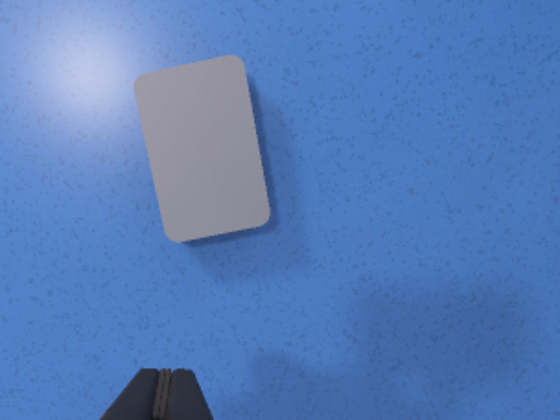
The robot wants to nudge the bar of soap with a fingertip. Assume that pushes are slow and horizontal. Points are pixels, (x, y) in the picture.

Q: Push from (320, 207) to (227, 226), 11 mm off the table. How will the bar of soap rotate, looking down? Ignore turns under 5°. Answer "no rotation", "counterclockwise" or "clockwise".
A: clockwise
